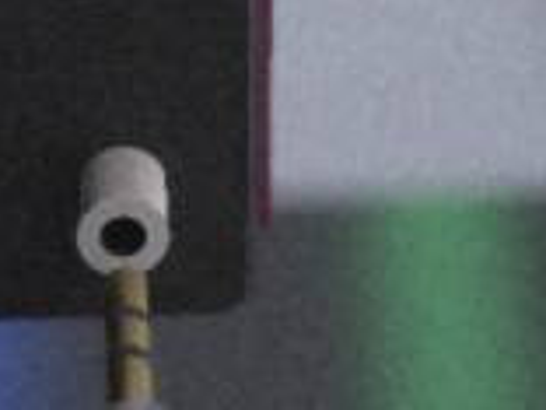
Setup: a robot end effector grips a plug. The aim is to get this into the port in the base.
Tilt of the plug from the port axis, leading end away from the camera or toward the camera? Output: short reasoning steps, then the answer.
If it were straight, the plug would be seen about 39° from end-on
It's seen about 52° from end-on
Its rear end leans 52 - 39 = 13° away from the camera, so its leading end points toward the camera
=> Toward
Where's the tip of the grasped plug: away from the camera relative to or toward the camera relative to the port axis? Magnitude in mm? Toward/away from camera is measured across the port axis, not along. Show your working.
Leading end at (124, 275), port at (123, 236)
Gap along the axis ≈ 2.4 mm
Pushed straight in, it lands at (124, 256)
Its miss has a component of 20.2 px away from the camera
Scale that way ≈ 10.01 px/mm
Offset = 20.2 / 10.01 = 2.0 mm
=> 2.0 mm away
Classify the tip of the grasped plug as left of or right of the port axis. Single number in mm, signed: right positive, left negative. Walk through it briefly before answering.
Leading end at (124, 275), port at (123, 236)
Gap along the axis ≈ 2.4 mm
Pushed straight in, it lands at (124, 256)
Its miss has a component of 1.0 px right
Scale that way ≈ 11.62 px/mm
Offset = 1.0 / 11.62 = 0.1 mm
=> 0.1
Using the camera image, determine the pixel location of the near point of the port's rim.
(123, 215)
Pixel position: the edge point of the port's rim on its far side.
(123, 257)
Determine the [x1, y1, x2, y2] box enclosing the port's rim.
[99, 215, 147, 256]
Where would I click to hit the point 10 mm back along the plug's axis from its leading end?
(128, 386)
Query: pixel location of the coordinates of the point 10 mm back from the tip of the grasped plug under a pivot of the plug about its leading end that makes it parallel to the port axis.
(125, 365)
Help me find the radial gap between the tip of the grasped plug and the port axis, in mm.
2.0
